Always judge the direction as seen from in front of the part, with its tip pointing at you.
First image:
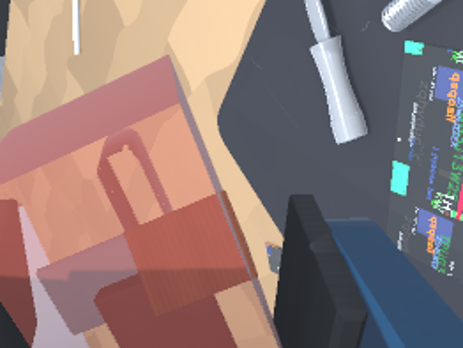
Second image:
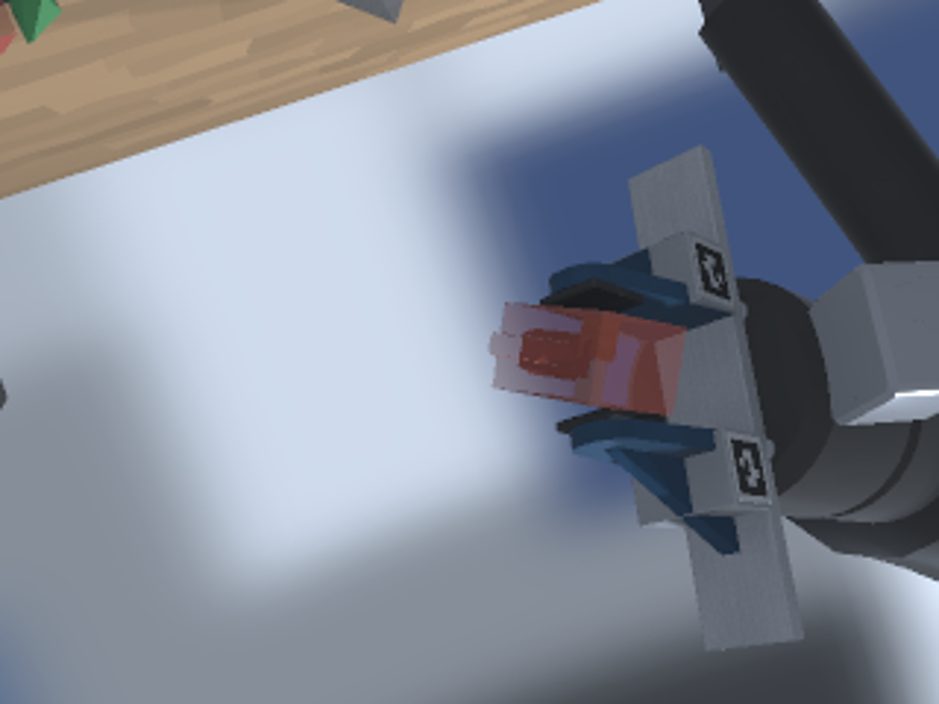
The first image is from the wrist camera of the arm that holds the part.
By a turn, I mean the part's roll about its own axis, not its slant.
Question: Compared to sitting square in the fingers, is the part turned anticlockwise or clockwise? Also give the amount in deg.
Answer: Clockwise, 23°
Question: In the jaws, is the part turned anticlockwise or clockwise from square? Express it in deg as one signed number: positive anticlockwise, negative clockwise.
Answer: -23
